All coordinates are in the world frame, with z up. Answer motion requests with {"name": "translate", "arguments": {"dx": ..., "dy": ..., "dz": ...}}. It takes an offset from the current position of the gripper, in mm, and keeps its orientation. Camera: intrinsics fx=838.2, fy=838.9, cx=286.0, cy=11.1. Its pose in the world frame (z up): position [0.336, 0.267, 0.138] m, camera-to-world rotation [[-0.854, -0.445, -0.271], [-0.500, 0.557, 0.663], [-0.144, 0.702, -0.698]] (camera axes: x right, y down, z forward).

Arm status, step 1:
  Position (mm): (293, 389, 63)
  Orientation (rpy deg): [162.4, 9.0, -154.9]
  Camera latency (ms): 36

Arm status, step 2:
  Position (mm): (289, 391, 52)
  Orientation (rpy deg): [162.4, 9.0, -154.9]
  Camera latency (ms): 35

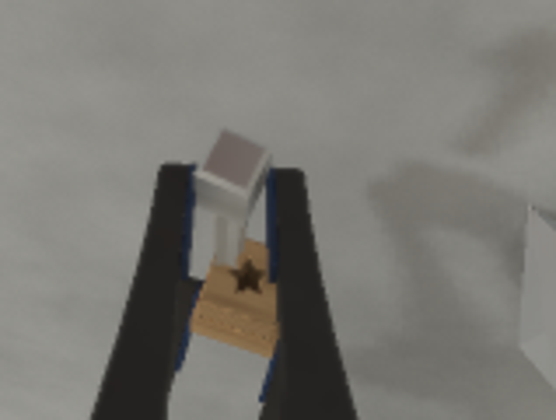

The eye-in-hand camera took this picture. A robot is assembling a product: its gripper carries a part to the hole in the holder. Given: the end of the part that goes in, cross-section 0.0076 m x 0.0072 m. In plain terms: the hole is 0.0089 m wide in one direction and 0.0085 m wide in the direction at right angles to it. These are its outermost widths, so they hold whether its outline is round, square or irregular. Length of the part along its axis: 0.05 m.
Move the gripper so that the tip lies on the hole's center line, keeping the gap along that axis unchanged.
{"name": "translate", "arguments": {"dx": -5, "dy": -2, "dz": 1}}

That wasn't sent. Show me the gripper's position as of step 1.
(293, 389, 63)

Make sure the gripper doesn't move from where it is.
{"name": "translate", "arguments": {"dx": 0, "dy": 0, "dz": 0}}
